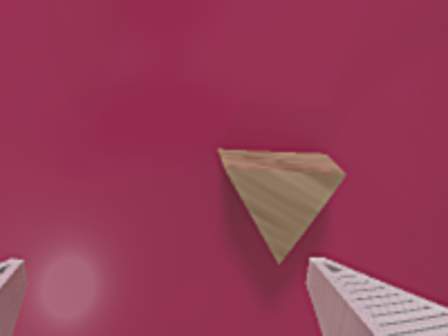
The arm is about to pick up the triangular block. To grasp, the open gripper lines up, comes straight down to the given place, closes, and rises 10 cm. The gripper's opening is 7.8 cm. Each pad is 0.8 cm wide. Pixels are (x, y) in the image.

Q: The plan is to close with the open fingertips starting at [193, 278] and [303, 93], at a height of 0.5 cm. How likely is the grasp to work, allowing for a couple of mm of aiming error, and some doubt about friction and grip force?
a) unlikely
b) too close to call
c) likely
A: b
